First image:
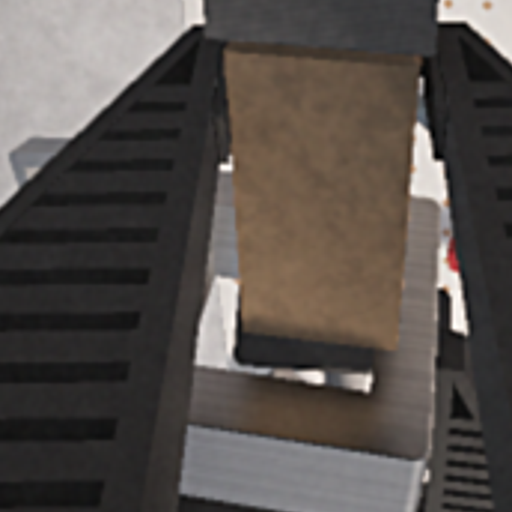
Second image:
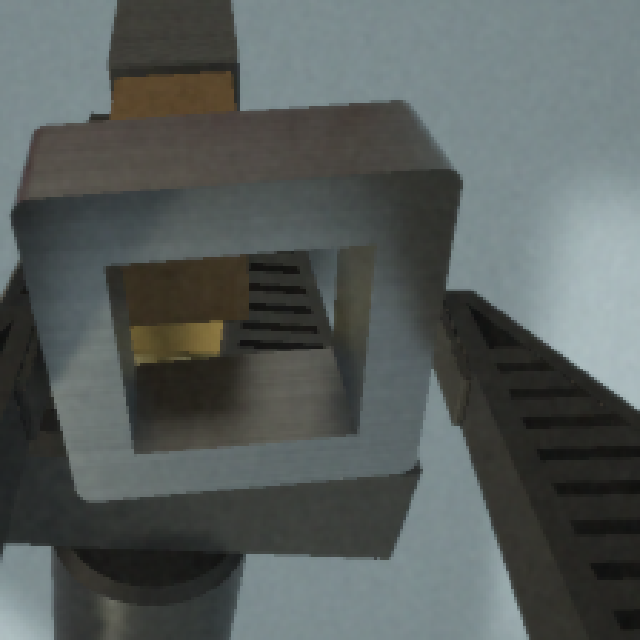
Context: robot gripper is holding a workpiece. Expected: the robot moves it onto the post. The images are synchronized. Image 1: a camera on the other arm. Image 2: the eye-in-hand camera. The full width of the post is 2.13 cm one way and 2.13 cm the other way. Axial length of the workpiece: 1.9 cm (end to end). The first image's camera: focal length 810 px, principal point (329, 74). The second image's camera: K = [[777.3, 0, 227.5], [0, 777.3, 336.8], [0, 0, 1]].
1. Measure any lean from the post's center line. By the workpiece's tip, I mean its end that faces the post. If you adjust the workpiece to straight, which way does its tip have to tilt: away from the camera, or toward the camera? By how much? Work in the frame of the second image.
Toward the camera, 4.6 degrees
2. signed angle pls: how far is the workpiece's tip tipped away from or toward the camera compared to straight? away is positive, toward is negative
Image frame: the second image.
+4.6°
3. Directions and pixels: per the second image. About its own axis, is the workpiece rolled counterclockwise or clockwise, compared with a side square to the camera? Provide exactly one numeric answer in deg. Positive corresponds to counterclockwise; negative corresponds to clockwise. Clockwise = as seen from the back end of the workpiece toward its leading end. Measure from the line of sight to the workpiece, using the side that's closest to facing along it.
-5.4
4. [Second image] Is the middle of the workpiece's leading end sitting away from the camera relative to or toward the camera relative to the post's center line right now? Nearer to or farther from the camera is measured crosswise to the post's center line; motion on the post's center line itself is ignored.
toward
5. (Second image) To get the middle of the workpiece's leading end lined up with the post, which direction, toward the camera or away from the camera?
away
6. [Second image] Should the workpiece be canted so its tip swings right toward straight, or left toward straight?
Right
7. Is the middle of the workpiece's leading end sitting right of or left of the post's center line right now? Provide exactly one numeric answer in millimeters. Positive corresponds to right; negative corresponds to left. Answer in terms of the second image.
8
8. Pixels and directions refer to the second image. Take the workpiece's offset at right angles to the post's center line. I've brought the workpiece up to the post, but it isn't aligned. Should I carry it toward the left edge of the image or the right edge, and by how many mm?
The left edge, 8 mm
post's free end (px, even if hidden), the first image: (330, 293)
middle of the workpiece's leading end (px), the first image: (281, 287)
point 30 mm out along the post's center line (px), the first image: (328, 421)
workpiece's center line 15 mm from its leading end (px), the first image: (280, 346)
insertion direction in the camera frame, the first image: [0.01, -0.85, -0.52]
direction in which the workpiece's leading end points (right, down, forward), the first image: [0.04, -0.80, -0.59]
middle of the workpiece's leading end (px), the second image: (231, 273)
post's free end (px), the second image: (177, 279)
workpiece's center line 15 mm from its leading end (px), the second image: (241, 339)
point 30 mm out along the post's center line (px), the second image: (175, 436)
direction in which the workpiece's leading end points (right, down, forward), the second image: [-0.08, -0.62, 0.78]
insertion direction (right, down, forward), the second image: [-0.04, -0.68, 0.73]
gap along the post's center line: 3 mm
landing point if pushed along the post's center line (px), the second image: (230, 259)
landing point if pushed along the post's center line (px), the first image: (281, 272)
